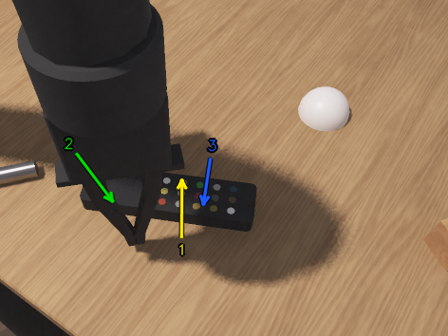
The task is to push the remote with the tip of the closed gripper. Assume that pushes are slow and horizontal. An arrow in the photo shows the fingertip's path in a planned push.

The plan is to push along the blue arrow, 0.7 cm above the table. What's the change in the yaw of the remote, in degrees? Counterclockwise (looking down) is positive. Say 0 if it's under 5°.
-19
